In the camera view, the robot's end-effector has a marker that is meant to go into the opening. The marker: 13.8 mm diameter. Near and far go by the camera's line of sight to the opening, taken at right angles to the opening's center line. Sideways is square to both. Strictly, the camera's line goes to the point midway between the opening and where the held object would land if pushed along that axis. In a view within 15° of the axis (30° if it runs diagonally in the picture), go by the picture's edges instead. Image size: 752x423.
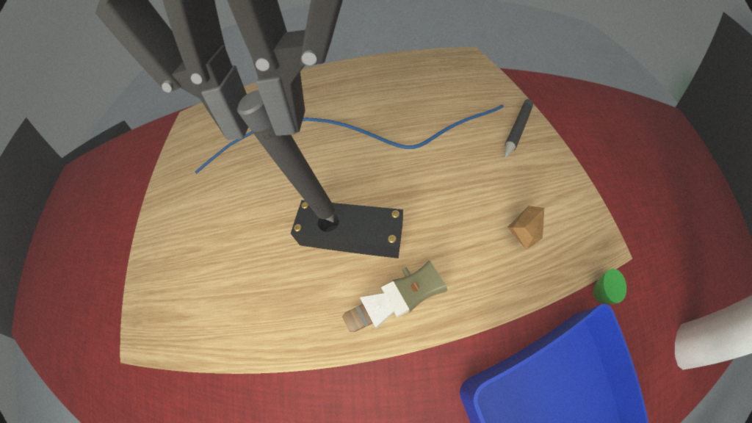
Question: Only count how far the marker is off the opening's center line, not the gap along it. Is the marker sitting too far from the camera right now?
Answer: No

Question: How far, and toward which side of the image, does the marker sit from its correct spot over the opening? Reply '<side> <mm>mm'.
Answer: right 3.7mm

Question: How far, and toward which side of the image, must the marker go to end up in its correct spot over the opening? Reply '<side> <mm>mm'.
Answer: left 3.7mm

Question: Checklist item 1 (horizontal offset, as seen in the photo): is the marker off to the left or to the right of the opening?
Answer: Right

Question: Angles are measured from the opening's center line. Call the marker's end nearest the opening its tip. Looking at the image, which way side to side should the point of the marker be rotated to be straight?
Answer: Left

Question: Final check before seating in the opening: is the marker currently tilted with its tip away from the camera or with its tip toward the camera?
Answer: It is tilted with its tip 5° away from the camera.

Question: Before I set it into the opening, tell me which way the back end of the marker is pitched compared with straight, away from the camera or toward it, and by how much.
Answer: Toward the camera by 5°

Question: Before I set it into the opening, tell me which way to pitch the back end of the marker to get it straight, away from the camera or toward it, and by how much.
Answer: Away from the camera by 5°
